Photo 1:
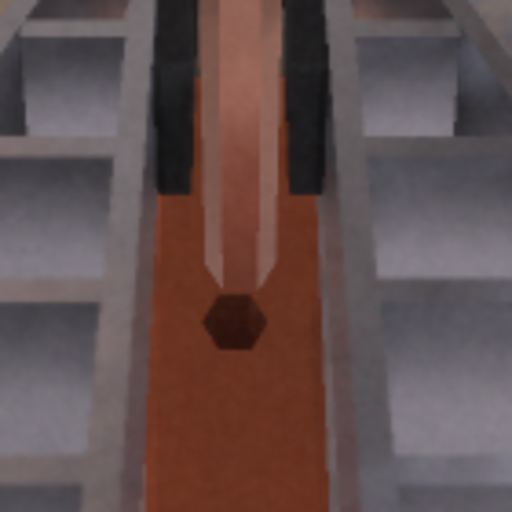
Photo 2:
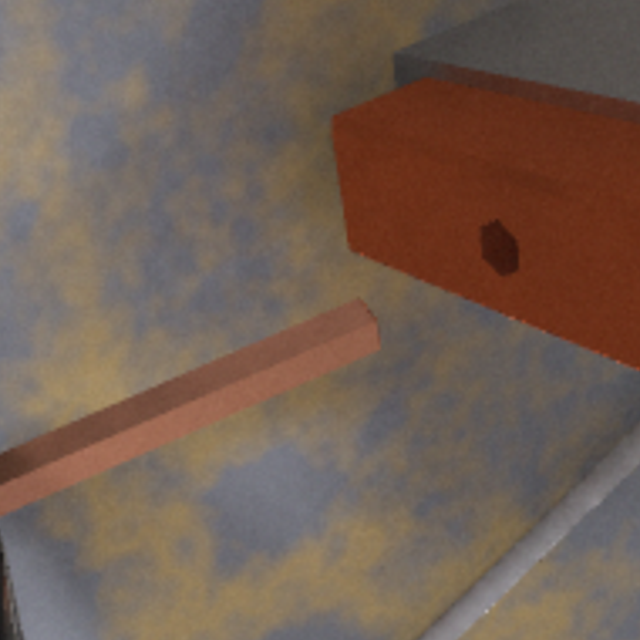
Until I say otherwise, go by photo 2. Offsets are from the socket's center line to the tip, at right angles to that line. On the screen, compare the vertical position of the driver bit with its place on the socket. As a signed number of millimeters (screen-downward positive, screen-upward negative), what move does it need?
-1 mm

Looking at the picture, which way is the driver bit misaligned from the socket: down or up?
Down

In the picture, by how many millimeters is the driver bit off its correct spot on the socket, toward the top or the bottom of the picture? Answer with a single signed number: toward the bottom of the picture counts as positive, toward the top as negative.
+1 mm

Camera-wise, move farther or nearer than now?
Farther

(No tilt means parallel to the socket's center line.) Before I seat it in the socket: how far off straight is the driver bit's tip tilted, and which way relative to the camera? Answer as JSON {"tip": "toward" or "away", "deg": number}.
{"tip": "toward", "deg": 5}

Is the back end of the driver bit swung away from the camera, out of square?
Yes
